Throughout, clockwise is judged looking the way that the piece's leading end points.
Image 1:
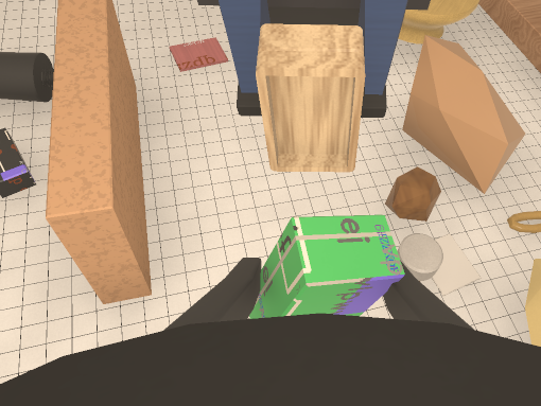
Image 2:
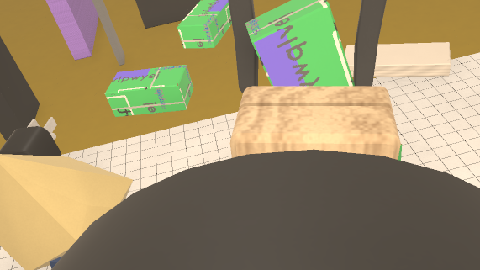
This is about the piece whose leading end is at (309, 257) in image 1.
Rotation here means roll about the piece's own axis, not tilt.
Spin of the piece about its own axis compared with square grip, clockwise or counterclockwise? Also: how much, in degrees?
Clockwise, 20 degrees
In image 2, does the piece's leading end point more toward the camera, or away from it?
Toward
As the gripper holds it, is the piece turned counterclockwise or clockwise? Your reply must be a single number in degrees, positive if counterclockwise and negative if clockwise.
-20
